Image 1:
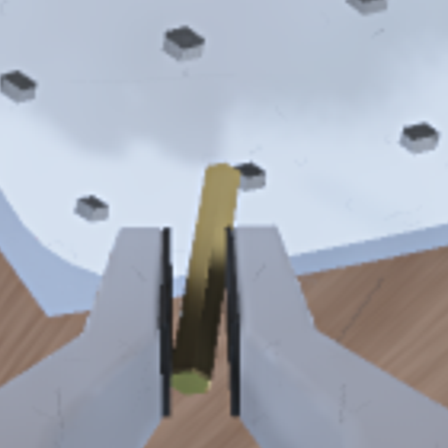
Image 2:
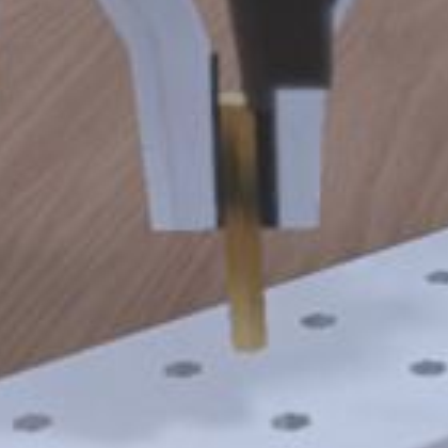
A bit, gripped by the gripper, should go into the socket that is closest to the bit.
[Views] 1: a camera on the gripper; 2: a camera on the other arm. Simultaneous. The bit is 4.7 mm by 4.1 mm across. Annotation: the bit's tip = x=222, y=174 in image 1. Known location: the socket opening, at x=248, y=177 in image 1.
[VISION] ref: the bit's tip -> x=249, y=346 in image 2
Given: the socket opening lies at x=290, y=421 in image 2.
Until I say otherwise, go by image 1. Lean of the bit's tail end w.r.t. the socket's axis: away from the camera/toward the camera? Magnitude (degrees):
0 degrees
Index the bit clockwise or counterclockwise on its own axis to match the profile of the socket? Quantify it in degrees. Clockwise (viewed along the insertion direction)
Can't tell exactly from this view: somewhere between 24 degrees clockwise and 4 degrees counterclockwise. A closer look or another angle would help.
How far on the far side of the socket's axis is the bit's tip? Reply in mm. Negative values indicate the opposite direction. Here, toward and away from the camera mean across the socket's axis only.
-6.7
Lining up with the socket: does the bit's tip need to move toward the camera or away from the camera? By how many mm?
6.7 mm away
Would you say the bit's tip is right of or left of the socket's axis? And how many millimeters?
3.1 mm left
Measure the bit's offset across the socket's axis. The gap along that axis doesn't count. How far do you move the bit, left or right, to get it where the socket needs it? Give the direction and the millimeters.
3.1 mm right
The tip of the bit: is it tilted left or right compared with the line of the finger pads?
right
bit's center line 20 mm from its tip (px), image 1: x=201, y=305
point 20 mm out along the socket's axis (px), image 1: x=232, y=297
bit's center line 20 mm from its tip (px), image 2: x=238, y=184
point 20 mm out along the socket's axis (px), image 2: x=281, y=262
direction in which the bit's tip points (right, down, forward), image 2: [0.02, 0.86, 0.51]
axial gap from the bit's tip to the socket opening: 7.4 mm
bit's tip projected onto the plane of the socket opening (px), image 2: x=253, y=402
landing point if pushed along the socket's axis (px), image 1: x=228, y=134
